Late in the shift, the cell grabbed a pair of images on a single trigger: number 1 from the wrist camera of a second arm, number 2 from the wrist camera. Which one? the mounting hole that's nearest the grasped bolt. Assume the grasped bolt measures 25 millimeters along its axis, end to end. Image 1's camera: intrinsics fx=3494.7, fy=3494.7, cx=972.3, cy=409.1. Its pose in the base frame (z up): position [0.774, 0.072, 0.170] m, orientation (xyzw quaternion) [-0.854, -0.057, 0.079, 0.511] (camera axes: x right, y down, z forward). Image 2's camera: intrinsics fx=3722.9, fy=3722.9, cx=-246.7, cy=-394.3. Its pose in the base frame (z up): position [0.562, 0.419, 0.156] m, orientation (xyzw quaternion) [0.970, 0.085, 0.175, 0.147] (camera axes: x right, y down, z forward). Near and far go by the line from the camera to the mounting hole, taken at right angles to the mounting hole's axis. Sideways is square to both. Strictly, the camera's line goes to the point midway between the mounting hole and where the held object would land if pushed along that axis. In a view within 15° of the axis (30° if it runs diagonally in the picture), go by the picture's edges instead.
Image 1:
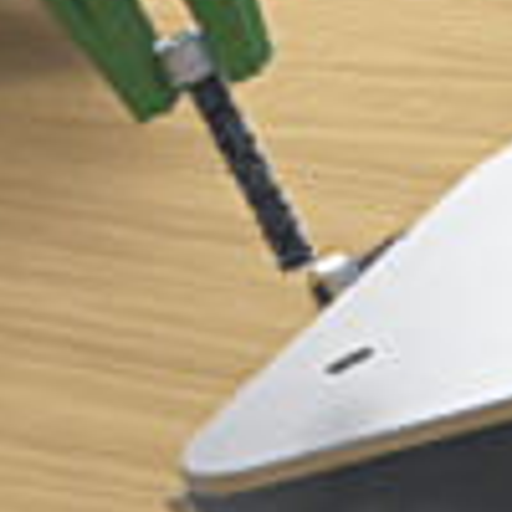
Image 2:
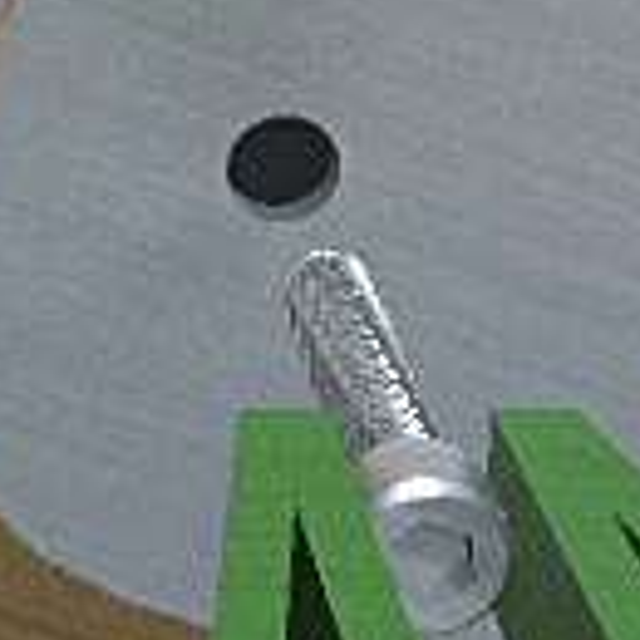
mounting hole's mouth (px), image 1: (349, 361)
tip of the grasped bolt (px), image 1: (299, 266)
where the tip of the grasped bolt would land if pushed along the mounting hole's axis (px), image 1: (351, 364)
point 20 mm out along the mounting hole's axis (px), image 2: (352, 350)

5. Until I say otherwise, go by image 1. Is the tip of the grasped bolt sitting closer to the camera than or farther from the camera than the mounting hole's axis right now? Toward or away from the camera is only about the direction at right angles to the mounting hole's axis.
closer

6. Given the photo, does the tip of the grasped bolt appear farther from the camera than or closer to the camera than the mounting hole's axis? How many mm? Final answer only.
closer, 1.4 mm
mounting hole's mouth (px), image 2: (283, 169)

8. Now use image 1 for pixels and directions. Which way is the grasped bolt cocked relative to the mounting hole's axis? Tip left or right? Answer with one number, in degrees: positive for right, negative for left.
0
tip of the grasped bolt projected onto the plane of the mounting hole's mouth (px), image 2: (291, 196)
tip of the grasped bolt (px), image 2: (327, 292)
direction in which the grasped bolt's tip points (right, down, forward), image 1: [0.39, 0.86, 0.33]
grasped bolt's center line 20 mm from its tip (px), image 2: (409, 504)

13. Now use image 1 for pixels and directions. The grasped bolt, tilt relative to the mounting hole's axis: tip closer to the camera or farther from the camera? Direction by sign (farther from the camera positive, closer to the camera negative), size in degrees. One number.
0
